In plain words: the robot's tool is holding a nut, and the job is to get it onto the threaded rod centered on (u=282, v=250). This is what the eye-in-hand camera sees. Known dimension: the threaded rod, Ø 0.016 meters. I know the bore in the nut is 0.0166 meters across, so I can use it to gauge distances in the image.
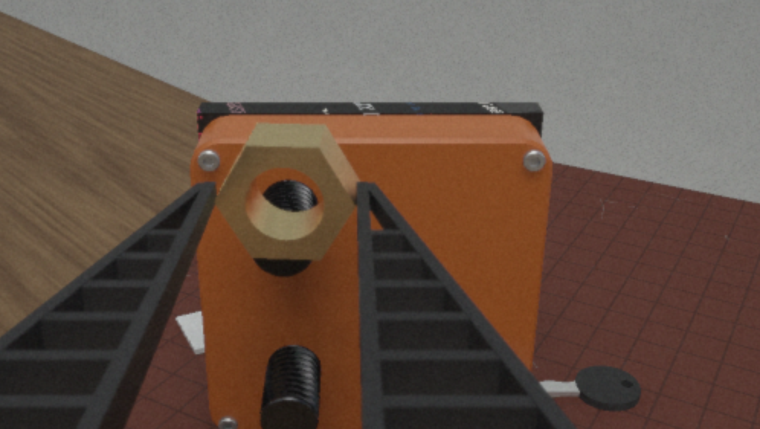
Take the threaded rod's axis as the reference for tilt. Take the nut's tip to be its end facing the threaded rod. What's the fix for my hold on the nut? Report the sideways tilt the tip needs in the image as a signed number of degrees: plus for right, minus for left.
-4°
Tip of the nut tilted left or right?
Right
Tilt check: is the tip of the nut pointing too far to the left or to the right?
right
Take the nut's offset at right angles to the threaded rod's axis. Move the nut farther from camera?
Yes
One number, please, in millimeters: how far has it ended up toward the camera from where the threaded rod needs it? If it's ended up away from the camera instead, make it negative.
+22.5 mm
